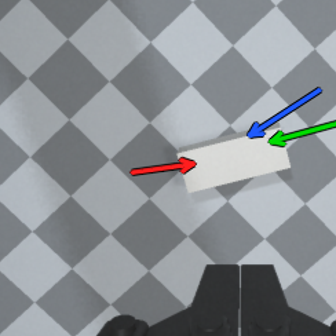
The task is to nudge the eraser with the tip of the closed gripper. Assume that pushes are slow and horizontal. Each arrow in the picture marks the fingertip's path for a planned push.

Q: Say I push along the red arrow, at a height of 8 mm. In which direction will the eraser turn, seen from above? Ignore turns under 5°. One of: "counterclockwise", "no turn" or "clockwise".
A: no turn
